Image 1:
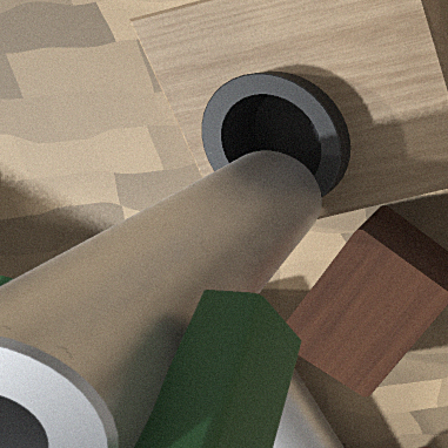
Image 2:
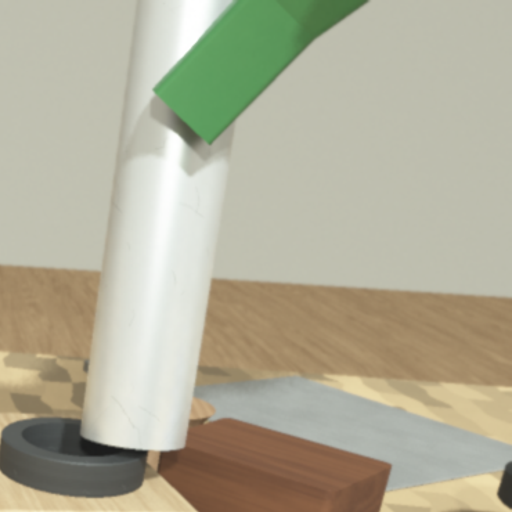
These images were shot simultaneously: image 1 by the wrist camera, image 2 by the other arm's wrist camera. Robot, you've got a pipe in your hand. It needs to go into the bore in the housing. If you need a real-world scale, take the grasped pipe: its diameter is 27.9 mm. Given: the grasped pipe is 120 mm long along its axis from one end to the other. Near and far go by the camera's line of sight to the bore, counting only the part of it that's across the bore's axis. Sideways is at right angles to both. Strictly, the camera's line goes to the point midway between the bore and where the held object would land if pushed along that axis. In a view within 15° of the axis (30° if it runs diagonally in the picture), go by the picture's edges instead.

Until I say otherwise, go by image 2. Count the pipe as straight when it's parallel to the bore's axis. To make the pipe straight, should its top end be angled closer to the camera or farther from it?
It should be angled closer to the camera.
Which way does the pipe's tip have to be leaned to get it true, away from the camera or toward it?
Away
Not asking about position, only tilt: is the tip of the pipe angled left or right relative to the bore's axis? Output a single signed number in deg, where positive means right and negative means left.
1
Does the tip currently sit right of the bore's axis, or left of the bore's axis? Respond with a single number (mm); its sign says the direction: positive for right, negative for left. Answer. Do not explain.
15.4
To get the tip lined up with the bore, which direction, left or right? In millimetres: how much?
Left, 15.4 mm
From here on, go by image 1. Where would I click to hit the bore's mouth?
(271, 144)
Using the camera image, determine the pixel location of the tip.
(272, 197)
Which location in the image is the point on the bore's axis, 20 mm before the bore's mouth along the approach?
(239, 157)
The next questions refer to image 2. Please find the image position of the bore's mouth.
(74, 439)
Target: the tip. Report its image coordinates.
(131, 439)
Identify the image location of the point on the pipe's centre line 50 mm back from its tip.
(158, 251)
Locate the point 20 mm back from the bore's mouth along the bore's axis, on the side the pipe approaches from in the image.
(83, 368)
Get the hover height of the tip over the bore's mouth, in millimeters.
2.0 mm
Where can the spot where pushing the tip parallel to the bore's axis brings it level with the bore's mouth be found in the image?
(130, 445)
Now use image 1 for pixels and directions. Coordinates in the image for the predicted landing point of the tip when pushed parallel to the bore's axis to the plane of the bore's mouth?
(275, 195)
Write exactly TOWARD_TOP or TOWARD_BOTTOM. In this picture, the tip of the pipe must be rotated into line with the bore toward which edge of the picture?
TOWARD_BOTTOM
